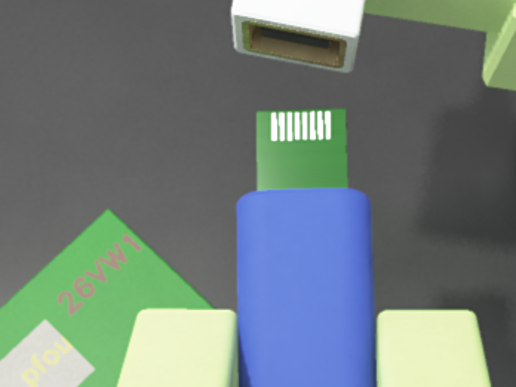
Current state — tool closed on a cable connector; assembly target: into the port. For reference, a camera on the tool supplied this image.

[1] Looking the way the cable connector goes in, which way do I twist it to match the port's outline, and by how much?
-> Clockwise, 5°

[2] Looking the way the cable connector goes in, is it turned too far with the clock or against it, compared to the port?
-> Against it

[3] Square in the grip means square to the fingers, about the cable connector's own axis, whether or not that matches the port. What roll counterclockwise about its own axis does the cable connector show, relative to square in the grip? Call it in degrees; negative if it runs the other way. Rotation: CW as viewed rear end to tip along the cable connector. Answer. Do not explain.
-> 2
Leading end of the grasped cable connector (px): (302, 118)
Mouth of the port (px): (294, 45)
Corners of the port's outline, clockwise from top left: (248, 23), (340, 41), (337, 65), (249, 48)
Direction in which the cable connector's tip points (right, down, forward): [-0.03, -0.98, 0.17]
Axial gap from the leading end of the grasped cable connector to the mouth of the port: 9.4 mm
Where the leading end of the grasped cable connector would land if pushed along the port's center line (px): (314, 50)
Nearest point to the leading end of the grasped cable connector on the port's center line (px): (281, 112)
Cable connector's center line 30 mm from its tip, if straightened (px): (260, 348)
